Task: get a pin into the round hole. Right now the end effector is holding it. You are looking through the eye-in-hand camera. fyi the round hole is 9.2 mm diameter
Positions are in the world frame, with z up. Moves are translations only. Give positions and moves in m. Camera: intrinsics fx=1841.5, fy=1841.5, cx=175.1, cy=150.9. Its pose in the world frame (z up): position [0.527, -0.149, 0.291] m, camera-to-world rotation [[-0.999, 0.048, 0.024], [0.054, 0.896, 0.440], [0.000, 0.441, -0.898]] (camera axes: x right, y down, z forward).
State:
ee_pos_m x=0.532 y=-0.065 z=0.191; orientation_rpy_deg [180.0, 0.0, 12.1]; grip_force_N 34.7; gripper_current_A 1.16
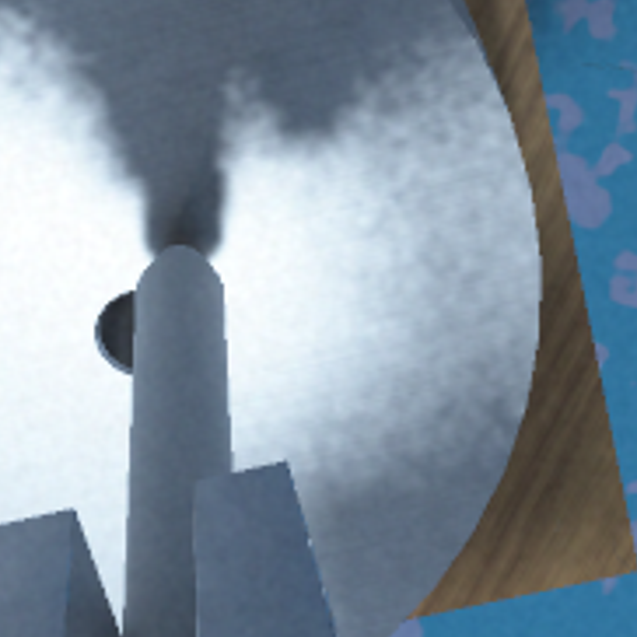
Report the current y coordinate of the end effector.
-0.065

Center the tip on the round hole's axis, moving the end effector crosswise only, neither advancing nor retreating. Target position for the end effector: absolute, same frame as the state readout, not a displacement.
x=0.536 y=-0.056 z=0.191
